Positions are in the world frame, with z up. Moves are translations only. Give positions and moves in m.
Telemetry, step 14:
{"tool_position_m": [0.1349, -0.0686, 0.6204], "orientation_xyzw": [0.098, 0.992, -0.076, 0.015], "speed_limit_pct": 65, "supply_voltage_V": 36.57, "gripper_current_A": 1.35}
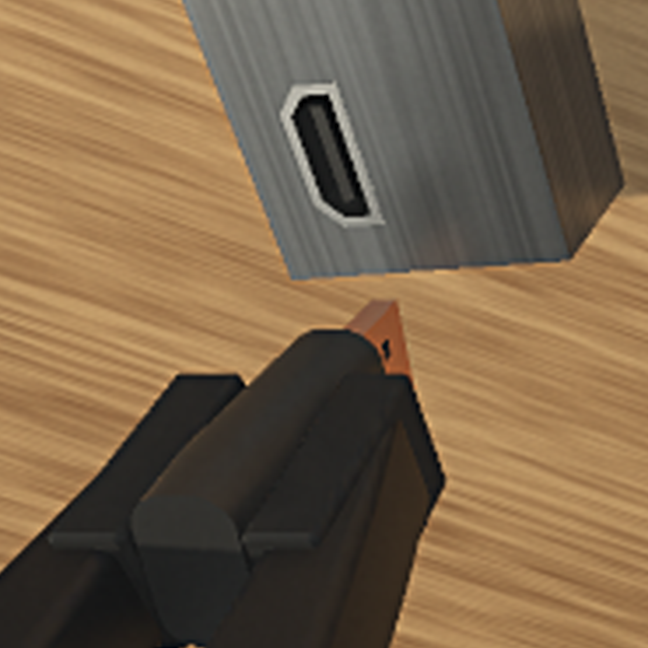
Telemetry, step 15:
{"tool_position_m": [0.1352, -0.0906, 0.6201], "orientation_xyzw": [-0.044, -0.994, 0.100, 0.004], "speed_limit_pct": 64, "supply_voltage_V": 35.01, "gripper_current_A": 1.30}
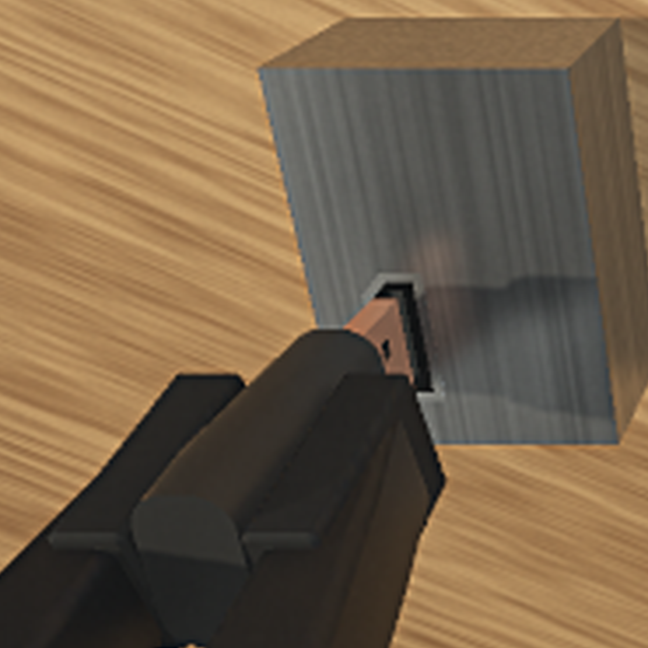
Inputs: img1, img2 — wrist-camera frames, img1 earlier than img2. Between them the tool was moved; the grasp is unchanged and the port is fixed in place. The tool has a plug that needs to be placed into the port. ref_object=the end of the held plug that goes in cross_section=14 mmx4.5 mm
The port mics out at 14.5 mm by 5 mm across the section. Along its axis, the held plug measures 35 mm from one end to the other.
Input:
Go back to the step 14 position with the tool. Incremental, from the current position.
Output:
[-0.0003, 0.0220, 0.0003]

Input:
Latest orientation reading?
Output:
[-0.044, -0.994, 0.100, 0.004]

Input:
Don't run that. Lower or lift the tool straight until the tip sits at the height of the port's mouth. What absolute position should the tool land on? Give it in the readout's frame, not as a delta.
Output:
[0.1352, -0.0906, 0.6167]
